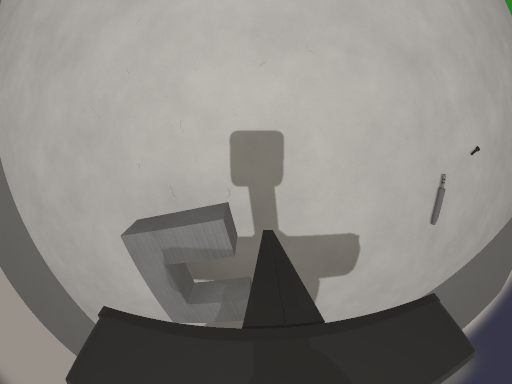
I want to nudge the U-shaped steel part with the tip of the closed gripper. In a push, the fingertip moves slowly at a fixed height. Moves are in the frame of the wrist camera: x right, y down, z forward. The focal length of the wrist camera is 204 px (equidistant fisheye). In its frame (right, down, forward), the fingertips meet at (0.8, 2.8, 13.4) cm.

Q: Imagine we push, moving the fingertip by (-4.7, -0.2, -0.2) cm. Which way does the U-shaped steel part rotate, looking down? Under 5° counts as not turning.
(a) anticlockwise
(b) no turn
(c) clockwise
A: a

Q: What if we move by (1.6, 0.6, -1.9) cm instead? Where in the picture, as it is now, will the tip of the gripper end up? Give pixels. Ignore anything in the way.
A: (297, 250)

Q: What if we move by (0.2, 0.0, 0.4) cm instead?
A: (270, 232)
